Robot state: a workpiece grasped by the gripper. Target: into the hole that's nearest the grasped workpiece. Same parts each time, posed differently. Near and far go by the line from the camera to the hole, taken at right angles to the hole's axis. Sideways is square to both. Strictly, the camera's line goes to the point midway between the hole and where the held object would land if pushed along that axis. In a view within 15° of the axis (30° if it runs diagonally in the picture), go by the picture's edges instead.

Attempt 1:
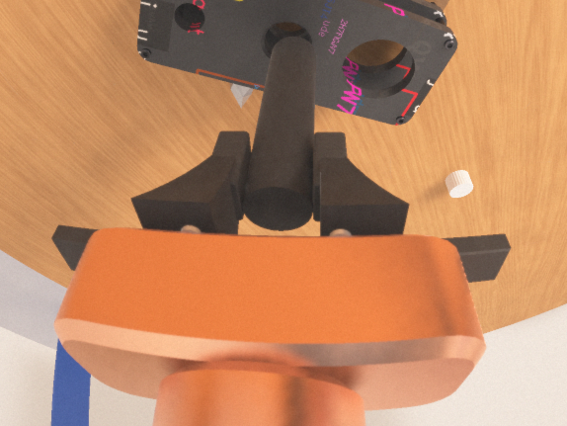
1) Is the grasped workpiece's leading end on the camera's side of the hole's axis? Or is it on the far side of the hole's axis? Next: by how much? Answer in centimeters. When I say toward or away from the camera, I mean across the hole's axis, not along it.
0.46 cm to the far side

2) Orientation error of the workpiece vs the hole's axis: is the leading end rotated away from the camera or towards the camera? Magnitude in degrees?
5° away

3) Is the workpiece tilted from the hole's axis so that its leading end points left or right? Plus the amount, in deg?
1° right
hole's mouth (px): (286, 43)

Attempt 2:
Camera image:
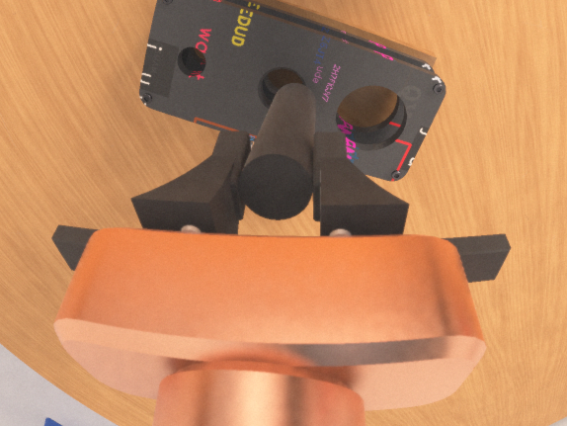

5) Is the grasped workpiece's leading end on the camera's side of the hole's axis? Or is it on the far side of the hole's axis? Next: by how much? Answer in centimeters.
0.50 cm to the far side

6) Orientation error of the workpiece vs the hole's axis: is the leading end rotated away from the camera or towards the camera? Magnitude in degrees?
7° away

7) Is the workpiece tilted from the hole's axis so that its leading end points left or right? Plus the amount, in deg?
2° right
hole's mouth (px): (282, 90)

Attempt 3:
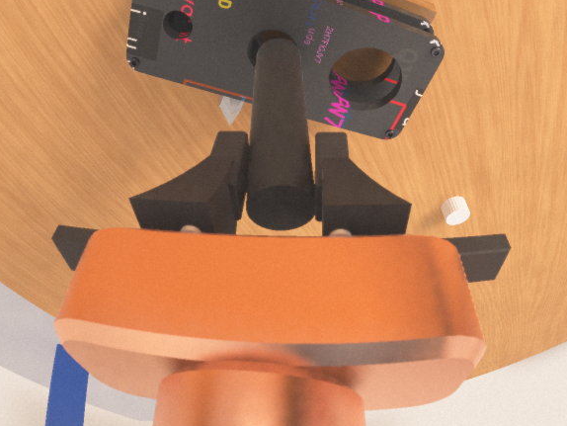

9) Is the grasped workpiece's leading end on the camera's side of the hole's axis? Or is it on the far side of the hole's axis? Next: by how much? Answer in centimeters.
0.17 cm to the far side

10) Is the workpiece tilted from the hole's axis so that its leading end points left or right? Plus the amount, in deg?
5° left
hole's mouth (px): (272, 52)

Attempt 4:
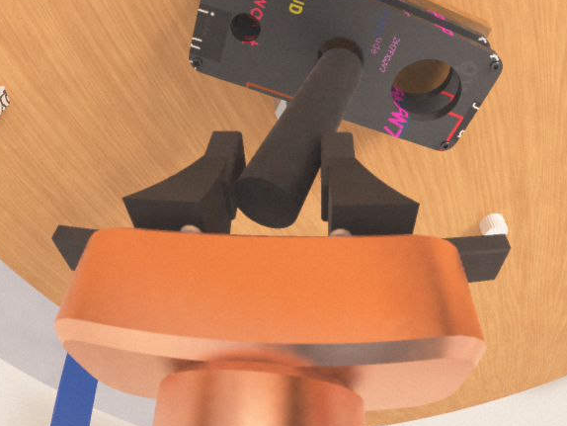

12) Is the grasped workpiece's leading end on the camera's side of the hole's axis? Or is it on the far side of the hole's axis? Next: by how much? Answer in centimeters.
0.16 cm to the far side

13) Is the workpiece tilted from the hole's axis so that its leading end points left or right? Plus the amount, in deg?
13° right
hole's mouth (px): (339, 59)

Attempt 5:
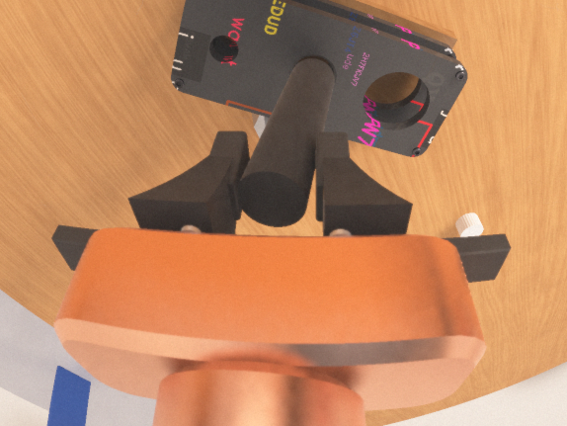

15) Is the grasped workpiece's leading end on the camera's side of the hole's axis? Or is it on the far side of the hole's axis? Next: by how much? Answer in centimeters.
0.43 cm to the camera's side

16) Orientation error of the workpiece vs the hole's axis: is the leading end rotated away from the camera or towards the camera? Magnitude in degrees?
5° away

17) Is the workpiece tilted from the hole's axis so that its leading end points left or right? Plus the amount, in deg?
7° right
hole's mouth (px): (312, 76)

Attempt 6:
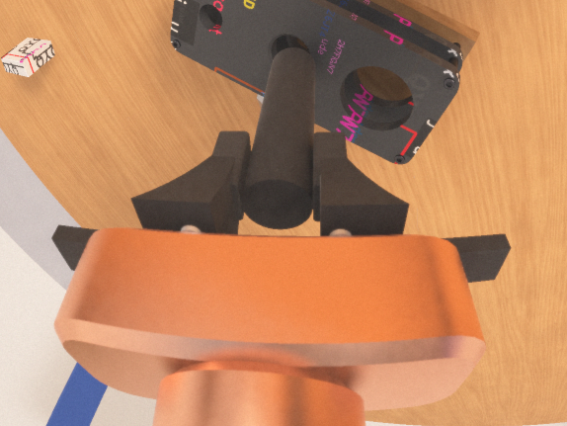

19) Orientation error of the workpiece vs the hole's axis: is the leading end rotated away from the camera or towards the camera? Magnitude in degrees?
16° away

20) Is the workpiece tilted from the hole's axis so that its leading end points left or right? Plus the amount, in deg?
14° left
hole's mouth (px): (289, 56)

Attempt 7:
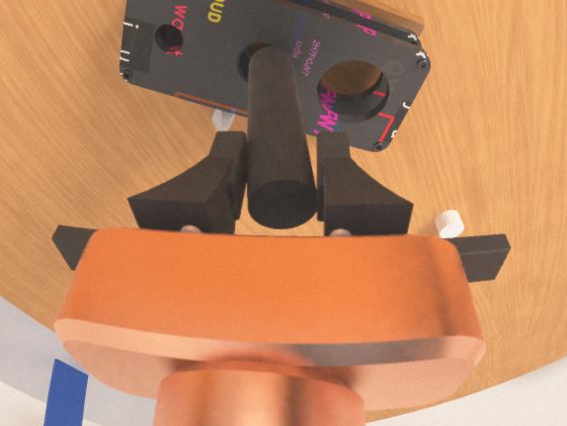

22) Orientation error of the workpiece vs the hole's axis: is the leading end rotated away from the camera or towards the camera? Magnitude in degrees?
3° away

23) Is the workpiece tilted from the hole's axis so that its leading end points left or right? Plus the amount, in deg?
8° left
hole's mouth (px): (261, 65)
